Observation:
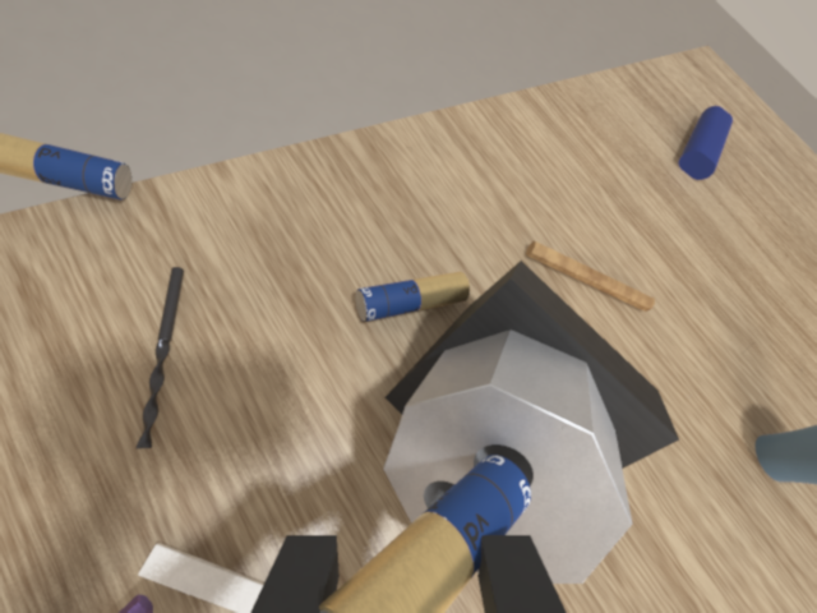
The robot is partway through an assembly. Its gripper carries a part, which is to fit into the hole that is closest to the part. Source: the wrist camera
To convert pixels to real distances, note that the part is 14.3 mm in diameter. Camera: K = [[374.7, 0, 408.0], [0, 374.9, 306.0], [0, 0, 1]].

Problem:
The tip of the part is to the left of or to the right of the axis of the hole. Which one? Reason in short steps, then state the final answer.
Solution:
Leading end at (504, 482), hole at (502, 469)
Gap along the axis ≈ 3.7 mm
Pushed straight in, it lands at (506, 472)
Its miss has a component of 4.1 px to the right
Scale that way ≈ 4.16 px/mm
Offset = 4.1 / 4.16 = 1.0 mm
Answer: Right
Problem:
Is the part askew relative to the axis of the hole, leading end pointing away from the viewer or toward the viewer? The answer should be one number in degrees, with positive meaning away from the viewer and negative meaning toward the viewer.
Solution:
+2
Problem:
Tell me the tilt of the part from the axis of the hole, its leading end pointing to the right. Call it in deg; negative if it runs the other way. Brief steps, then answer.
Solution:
Leading end at (504, 482)
30 mm back along its center line: (426, 565)
If it were straight, that would be at (478, 603)
The difference has a component of 61.2 px to the left
At about 5.78 px/mm, that's 61.2 / 5.78 = 10.6 mm
Its back end leans asin(10.6 / 30) = 21° that way, so its leading end points to the right
Answer: +21
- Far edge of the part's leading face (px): (499, 504)
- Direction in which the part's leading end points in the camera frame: [0.67, -0.19, 0.72]
